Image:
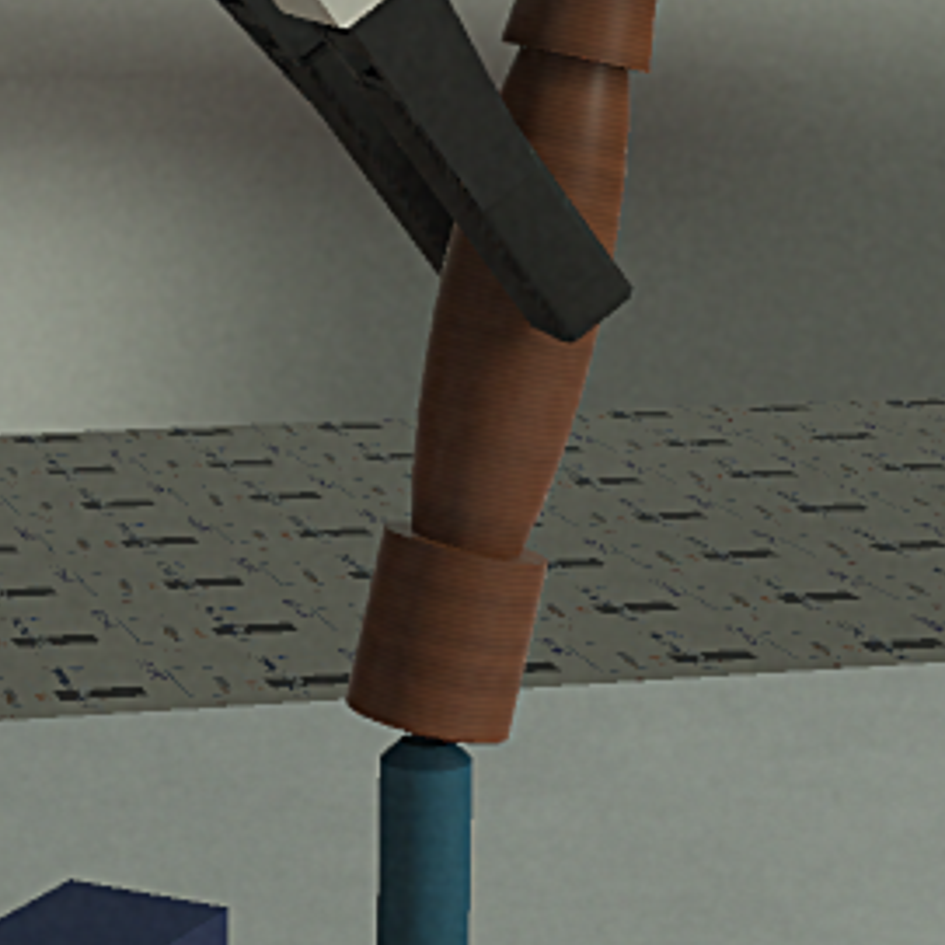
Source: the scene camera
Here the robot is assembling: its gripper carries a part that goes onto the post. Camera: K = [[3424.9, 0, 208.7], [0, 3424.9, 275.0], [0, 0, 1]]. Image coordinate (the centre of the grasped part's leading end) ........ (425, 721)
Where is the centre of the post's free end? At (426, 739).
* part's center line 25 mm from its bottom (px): (488, 442)
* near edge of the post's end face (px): (426, 747)
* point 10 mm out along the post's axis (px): (428, 628)
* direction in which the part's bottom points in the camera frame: [-0.21, 0.97, 0.07]
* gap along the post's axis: 1.7 mm
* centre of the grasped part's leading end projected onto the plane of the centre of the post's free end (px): (425, 739)
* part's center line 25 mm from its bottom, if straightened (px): (430, 439)
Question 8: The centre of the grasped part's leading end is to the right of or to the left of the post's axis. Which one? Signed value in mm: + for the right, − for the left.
-0.1
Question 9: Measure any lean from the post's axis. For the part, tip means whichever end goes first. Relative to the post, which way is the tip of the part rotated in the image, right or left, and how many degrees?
Left, 11 degrees
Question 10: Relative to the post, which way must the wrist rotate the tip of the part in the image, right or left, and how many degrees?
Right, 11 degrees
